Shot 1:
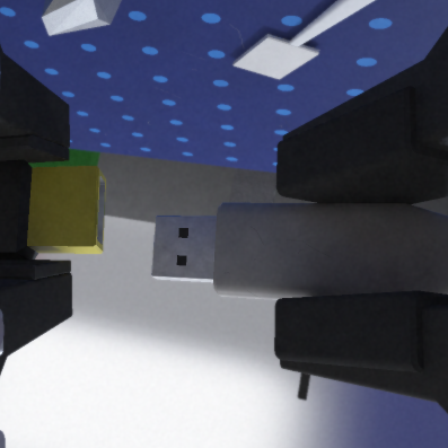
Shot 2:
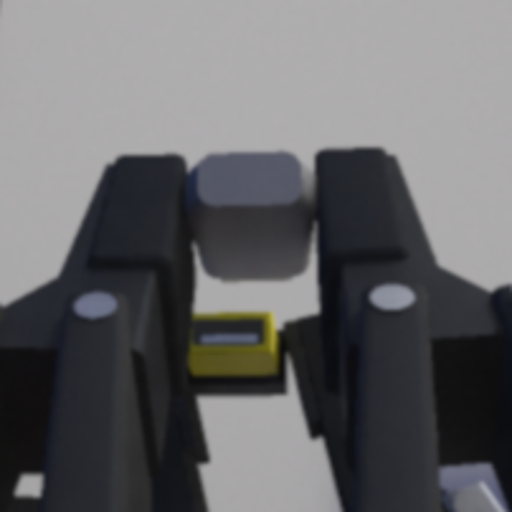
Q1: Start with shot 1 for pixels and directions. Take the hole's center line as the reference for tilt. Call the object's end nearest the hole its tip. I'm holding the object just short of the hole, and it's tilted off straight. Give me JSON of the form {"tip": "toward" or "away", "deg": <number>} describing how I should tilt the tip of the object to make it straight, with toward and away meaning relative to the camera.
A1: {"tip": "toward", "deg": 9.2}
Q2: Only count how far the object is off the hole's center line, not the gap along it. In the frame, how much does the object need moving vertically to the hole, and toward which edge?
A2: 7 mm, toward the top edge
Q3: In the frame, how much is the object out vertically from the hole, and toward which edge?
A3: 7 mm, toward the bottom edge
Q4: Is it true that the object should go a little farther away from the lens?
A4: No
